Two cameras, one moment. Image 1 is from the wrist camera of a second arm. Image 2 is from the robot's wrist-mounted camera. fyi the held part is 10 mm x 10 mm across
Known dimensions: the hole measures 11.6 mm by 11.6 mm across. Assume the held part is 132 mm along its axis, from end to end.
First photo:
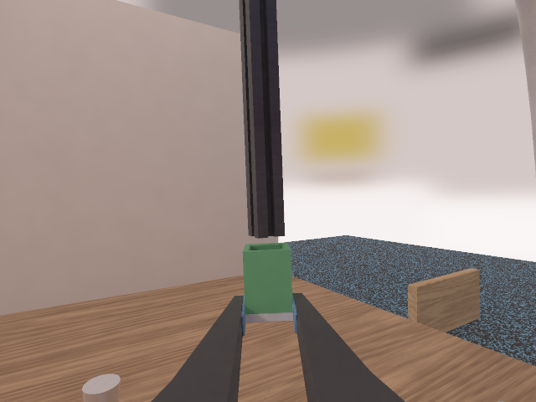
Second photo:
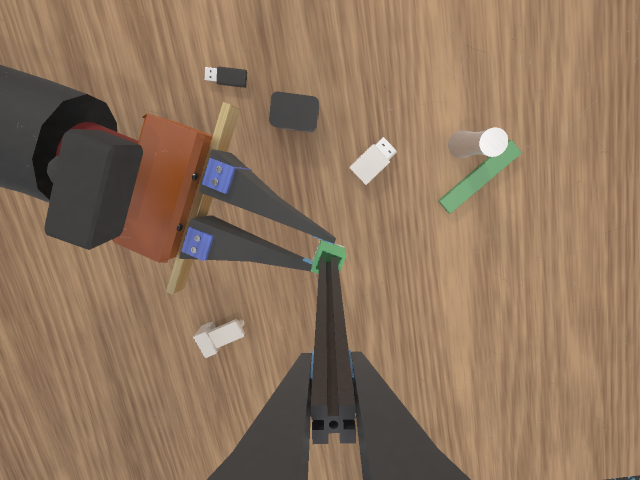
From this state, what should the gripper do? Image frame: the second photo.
Roll the held part 23 deg clockwise, as seen from its tail end. Then slide it straight in.
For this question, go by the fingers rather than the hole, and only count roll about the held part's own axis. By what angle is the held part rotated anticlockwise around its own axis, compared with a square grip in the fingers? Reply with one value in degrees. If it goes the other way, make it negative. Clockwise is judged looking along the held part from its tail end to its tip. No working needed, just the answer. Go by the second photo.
0
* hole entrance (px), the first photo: (266, 246)
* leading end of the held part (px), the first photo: (266, 235)
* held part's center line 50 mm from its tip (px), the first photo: (260, 94)
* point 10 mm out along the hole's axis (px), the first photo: (265, 218)
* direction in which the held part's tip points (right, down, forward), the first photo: [0.04, 1.00, 0.02]
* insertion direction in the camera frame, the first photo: [0.04, 1.00, 0.02]
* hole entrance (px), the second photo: (328, 263)
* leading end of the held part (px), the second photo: (328, 265)
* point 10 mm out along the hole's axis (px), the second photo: (328, 268)
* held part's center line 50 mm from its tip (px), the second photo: (329, 296)
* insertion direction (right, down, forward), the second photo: [0.01, -0.21, 0.98]
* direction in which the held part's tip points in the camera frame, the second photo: [0.01, -0.21, 0.98]
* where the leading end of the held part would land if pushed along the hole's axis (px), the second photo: (328, 263)
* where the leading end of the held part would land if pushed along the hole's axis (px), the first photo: (266, 246)
